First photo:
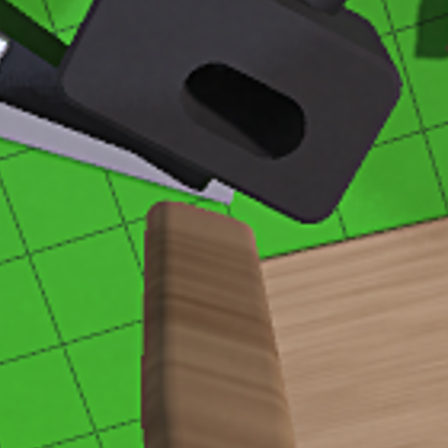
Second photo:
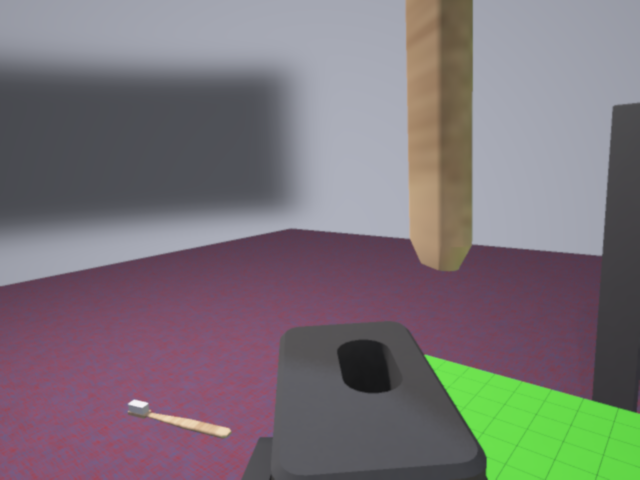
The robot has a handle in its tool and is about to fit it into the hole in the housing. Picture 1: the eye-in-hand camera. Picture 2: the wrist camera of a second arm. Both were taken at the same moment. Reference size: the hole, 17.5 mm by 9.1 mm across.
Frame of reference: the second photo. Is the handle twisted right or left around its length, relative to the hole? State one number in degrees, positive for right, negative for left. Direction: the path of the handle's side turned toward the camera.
10
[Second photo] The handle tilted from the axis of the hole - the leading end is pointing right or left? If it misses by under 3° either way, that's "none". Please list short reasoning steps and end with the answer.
Leading end at (438, 265)
30 mm back along its center line: (437, 62)
If it were straight, that would be at (442, 59)
The difference has a component of 4.1 px left
At about 7.27 px/mm, that's 4.1 / 7.27 = 0.6 mm
Its tail end leans asin(0.6 / 30) = 1° that way, so its leading end points right
Answer: none
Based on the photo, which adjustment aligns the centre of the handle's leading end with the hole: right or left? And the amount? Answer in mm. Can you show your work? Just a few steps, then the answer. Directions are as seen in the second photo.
Leading end at (438, 265), hole at (367, 363)
Gap along the axis ≈ 15.7 mm
Pushed straight in, it lands at (437, 358)
Its miss has a component of 69.7 px right
Scale that way ≈ 6.29 px/mm
Offset = 69.7 / 6.29 = 11.1 mm
Answer: Left, 11.1 mm
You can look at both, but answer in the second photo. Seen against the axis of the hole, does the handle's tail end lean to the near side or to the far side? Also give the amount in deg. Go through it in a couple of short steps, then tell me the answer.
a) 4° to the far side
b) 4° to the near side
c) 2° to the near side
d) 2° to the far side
If it were straight, the handle would be seen about 74° from end-on
It's seen about 78° from end-on
Its tail end leans 78 - 74 = 4° to the far side, so its leading end points to the near side
Answer: a
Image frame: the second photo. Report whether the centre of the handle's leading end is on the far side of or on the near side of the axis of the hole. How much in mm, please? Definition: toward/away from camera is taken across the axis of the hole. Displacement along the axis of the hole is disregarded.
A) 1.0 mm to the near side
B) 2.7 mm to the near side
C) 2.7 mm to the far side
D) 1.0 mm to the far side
C
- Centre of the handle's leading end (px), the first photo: (199, 219)
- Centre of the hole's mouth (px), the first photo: (243, 111)
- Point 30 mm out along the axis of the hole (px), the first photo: (243, 171)
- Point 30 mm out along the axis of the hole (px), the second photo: (363, 176)
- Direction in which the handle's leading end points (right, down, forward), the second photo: [0.05, 0.99, 0.15]
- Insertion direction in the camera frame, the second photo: [0.04, 0.98, 0.21]
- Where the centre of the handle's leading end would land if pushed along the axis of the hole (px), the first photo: (203, 184)
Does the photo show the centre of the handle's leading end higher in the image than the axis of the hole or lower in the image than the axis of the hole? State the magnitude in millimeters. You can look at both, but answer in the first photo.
Lower, 10.1 mm
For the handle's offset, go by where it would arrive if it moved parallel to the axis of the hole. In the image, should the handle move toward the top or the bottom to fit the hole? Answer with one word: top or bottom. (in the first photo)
top
